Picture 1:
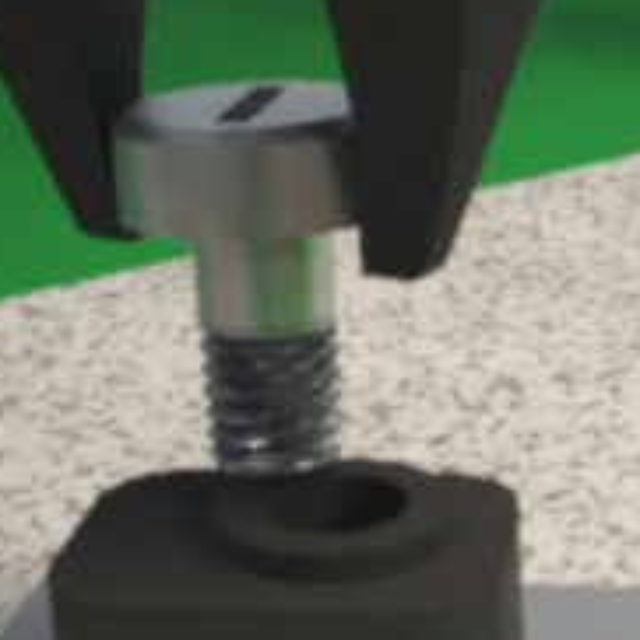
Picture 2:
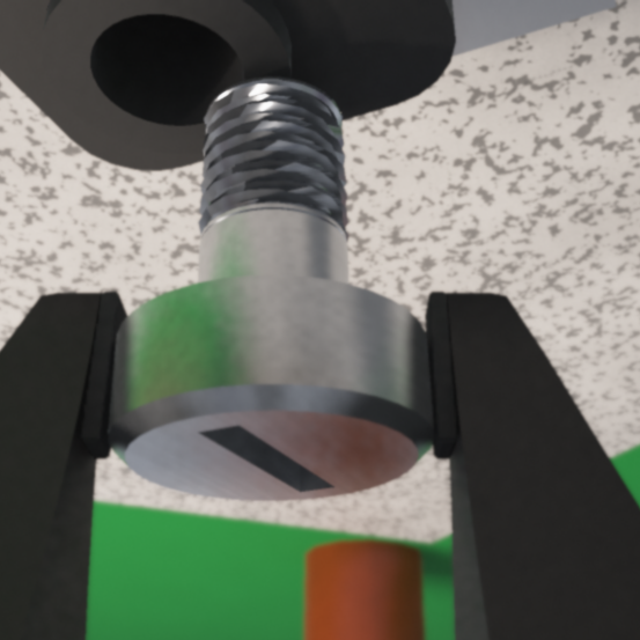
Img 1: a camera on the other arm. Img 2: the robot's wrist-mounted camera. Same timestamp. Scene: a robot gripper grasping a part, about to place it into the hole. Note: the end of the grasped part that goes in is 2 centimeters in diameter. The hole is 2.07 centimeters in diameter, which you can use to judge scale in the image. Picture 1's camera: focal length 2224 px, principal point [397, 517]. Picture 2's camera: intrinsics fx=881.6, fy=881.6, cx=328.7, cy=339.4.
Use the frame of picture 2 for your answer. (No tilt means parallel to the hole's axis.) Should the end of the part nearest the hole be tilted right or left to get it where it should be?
right
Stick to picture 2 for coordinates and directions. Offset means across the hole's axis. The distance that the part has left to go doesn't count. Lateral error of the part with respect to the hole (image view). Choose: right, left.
Right
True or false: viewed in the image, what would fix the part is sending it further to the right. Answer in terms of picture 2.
False
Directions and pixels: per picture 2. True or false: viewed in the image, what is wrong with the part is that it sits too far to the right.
True
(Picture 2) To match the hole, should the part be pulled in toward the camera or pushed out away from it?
Pulled in
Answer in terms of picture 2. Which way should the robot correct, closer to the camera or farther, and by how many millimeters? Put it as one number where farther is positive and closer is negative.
-4.5 mm
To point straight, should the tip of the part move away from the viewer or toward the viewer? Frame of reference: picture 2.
away
